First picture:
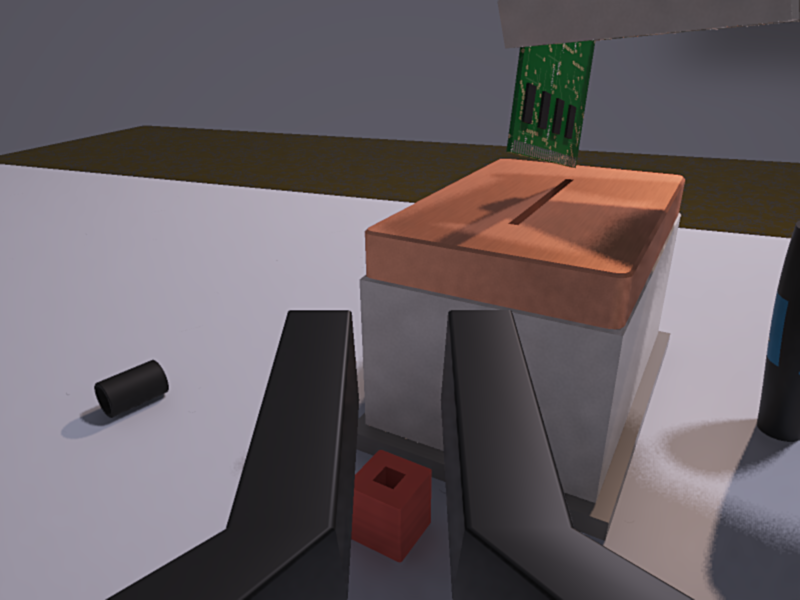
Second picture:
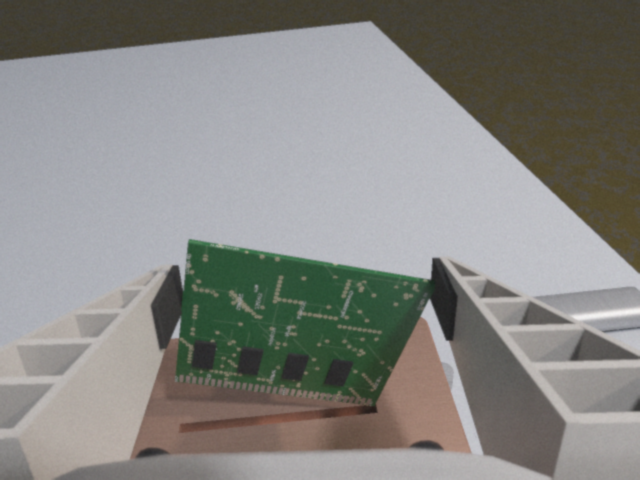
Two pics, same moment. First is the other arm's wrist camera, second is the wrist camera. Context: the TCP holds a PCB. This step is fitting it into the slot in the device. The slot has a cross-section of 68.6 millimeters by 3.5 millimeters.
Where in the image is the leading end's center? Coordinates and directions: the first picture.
[545, 161]
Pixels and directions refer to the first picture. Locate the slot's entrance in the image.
[545, 199]
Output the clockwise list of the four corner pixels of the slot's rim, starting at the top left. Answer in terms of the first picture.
[507, 223], [565, 178], [574, 179], [518, 225]
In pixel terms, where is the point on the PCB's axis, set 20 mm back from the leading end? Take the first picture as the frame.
[553, 103]
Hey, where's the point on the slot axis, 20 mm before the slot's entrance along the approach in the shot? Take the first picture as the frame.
[550, 143]
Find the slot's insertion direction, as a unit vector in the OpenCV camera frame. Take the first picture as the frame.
[0.01, 0.91, 0.42]
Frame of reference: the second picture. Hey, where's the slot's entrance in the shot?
[279, 418]
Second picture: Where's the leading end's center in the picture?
[277, 392]
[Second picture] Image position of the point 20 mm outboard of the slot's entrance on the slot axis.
[273, 384]
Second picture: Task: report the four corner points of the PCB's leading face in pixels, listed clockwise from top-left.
[179, 378], [370, 402], [370, 406], [178, 382]
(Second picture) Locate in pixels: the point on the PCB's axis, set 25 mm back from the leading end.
[292, 343]
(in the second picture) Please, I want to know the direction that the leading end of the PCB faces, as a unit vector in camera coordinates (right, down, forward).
[-0.23, 0.77, 0.59]
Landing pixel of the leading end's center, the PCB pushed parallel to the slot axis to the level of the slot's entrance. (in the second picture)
[281, 414]
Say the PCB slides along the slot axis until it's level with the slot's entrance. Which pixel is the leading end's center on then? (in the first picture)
[542, 198]
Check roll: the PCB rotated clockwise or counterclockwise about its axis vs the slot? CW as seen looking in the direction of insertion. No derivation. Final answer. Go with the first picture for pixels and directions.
Clockwise
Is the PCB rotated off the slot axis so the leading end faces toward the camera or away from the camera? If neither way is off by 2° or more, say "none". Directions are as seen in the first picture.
Toward
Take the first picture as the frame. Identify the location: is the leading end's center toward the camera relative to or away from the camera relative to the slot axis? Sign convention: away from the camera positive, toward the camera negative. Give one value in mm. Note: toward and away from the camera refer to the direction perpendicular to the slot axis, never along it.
1.1
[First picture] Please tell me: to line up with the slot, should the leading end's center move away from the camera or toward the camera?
Toward
